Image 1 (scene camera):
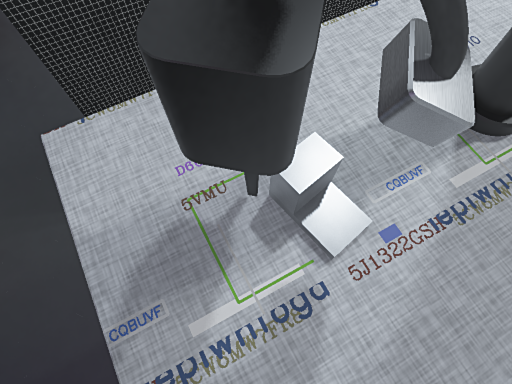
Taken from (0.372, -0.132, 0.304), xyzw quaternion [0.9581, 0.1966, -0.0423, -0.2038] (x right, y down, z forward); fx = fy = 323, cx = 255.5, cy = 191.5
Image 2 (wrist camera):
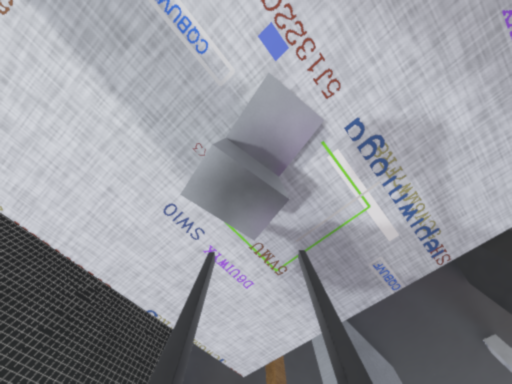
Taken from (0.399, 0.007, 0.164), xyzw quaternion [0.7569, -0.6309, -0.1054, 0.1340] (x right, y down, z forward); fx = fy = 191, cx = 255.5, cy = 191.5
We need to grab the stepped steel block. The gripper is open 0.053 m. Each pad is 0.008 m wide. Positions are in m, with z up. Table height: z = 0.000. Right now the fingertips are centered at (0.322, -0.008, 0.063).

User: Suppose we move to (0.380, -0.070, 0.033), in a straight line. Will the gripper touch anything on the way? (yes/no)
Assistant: yes

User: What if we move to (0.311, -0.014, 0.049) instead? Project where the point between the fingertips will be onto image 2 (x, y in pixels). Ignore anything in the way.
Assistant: (260, 256)

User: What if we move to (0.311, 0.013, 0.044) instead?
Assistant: (225, 247)

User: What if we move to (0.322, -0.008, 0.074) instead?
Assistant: (257, 267)

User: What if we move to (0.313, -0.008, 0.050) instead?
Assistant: (253, 253)
